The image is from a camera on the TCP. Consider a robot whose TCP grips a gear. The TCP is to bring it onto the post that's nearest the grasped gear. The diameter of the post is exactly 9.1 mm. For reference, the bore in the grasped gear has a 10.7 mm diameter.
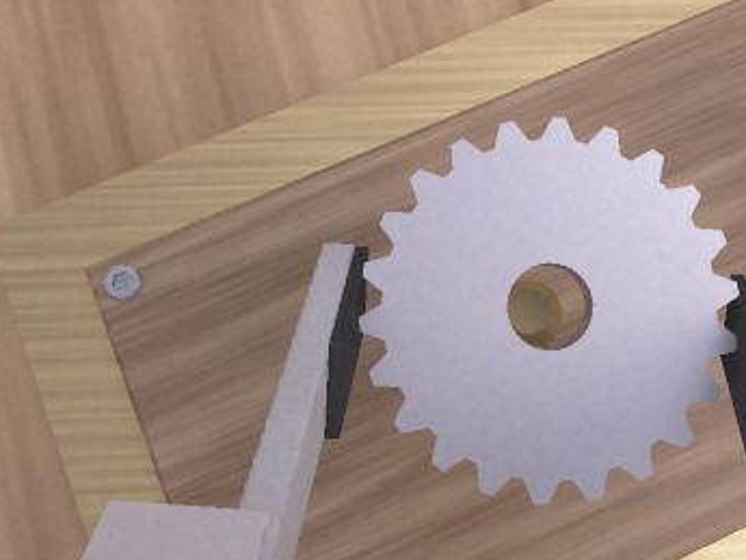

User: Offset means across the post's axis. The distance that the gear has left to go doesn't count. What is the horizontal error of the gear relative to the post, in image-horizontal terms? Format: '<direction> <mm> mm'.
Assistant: right 1.8 mm
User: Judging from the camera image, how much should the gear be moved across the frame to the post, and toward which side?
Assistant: 1.8 mm toward the left
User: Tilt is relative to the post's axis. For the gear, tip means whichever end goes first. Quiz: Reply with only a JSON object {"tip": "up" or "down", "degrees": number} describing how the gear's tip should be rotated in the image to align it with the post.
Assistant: {"tip": "down", "degrees": 8.5}
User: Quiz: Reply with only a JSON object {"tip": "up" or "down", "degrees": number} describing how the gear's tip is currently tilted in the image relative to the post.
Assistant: {"tip": "up", "degrees": 8.5}
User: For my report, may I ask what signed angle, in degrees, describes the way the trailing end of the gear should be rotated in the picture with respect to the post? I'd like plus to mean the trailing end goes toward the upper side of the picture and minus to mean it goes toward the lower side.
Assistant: +8.5°
